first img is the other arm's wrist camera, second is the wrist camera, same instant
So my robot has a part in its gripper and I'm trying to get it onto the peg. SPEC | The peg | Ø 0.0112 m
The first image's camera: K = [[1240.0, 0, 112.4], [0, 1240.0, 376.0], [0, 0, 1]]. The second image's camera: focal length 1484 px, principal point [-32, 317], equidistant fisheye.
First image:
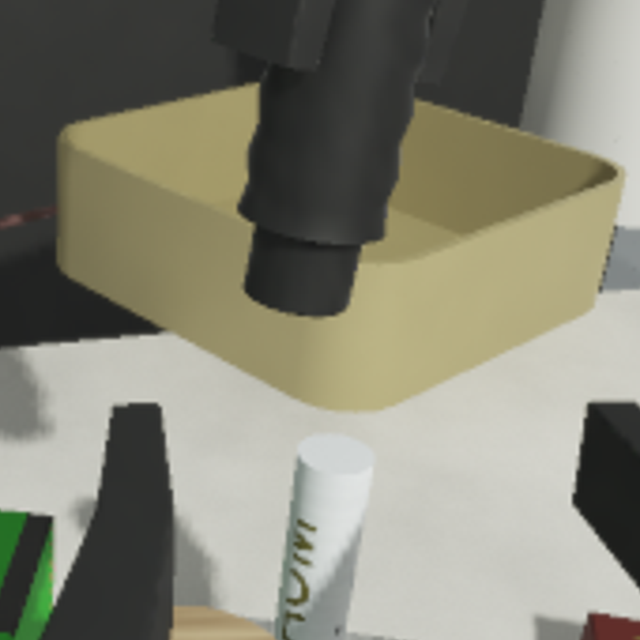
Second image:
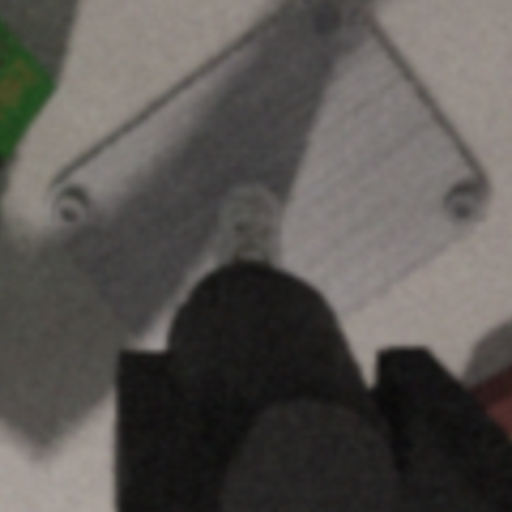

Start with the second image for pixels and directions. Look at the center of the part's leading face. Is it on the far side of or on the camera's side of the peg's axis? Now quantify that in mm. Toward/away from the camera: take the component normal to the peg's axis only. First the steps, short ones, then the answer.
The second image: leading end at [243, 318], peg at [244, 340]
The first image: leading end at [295, 297], peg at [335, 453]
Let g be the gap along the axis, d the offset away from the second image's camera, and s the offset to the right in the second image
s ≈ -0.3 mm
In the second image it looks -2.7 mm out along the axis: 0.36 g + 0.93 d = -2.7
In the first image it looks 21.2 mm out along the axis: 0.85 g - 0.31 d + 0.42 s = 21.2
Solving: g = 21.1 mm, d = -11.1 mm
Final answer: Camera's side, 11.1 mm

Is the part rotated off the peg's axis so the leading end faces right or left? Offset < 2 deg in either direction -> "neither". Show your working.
Leading end at [243, 318]
30 mm back along its center line: [273, 415]
If it were straight, that would be at [236, 416]
The difference has a component of 36.5 px right
At about 9.53 px/mm, that's 36.5 / 9.53 = 3.8 mm
Its back end leans asin(3.8 / 30) = 7° that way, so its leading end points left
Final answer: Left
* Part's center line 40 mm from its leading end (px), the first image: [353, 12]
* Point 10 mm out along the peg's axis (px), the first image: [344, 394]
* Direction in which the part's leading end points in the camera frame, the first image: [-0.13, 0.91, 0.40]
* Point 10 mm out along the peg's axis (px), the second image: [242, 366]
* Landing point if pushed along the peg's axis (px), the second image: [246, 265]
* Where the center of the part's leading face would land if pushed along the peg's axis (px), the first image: [280, 423]

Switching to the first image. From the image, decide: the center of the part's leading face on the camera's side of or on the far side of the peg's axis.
Far side

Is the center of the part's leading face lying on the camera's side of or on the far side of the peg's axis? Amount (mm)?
Far side, 6.6 mm
